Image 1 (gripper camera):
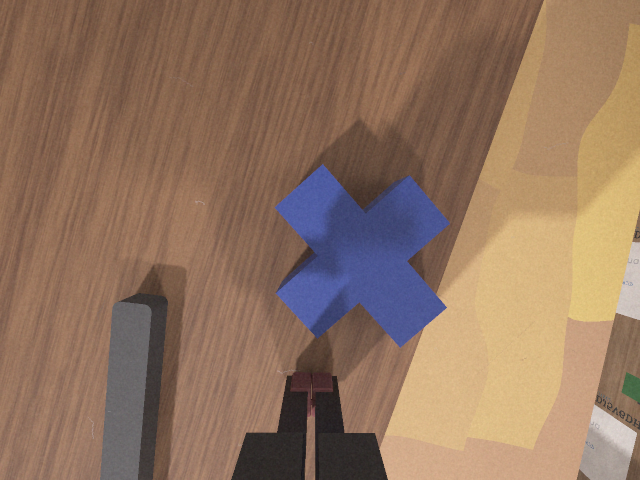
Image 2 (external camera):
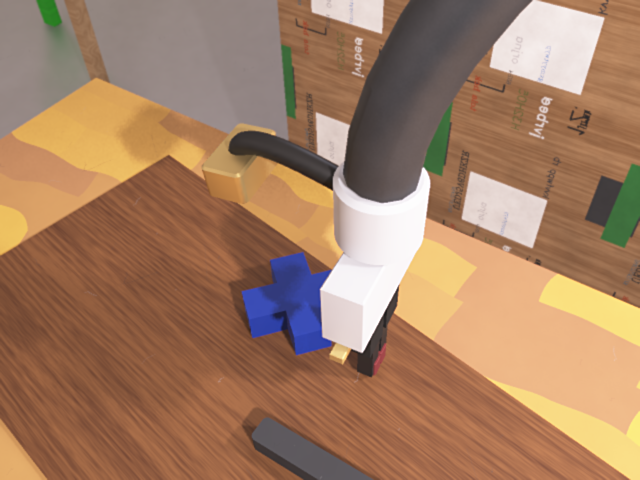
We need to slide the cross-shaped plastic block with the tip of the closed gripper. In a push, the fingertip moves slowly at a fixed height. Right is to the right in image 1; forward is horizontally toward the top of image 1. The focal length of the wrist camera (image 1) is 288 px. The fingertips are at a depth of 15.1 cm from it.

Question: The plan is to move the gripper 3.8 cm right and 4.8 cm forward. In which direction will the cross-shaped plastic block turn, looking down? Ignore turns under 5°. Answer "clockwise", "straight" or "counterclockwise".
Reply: counterclockwise
